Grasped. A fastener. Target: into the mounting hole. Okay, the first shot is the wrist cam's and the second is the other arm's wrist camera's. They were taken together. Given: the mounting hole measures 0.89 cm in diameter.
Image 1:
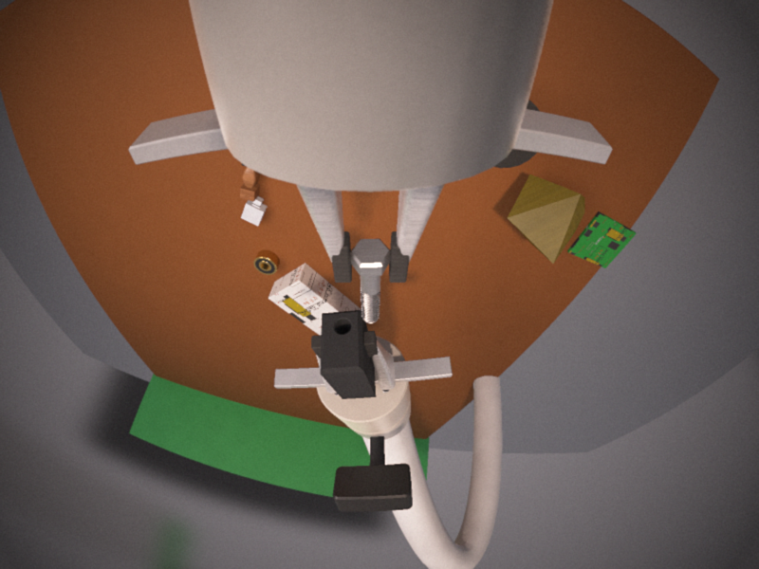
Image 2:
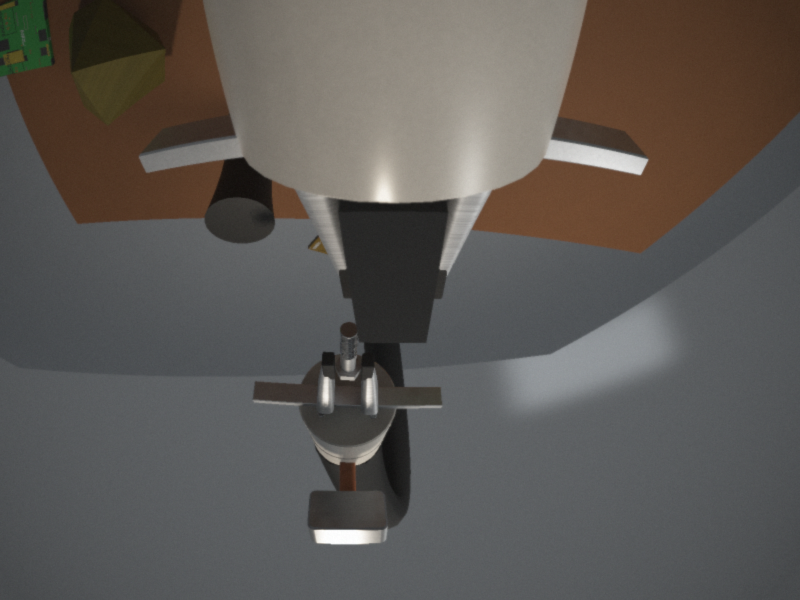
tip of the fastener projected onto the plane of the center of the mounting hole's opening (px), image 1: (375, 335)
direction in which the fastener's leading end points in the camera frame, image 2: [0.13, -0.54, -0.83]
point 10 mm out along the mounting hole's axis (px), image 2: (390, 301)
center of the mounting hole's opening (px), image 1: (342, 326)
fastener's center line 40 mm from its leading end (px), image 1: (370, 260)
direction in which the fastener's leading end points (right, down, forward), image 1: [-0.01, 0.57, 0.82]
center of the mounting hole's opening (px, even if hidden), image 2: (390, 285)
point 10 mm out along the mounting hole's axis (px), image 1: (338, 317)
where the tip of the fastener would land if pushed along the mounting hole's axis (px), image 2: (343, 300)
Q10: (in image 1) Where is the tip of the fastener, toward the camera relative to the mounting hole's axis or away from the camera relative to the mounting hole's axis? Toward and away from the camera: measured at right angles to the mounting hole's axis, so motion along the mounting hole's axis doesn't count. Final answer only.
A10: toward
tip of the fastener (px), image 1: (370, 315)
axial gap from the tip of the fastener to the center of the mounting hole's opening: 21.3 mm
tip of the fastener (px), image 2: (349, 329)
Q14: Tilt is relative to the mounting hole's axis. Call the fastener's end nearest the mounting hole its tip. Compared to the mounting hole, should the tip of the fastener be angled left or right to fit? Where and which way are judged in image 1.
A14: Right.
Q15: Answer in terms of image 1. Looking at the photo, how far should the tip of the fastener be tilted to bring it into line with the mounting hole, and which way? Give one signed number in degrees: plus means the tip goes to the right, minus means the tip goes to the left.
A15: 7°
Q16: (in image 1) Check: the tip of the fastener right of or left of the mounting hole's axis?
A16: right
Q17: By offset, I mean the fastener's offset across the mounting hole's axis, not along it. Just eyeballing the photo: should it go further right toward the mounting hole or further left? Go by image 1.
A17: It should go further left.
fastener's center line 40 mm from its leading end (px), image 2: (348, 366)
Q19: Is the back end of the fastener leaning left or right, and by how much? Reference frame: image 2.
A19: Left, 7°
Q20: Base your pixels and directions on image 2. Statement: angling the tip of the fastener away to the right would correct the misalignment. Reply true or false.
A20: false
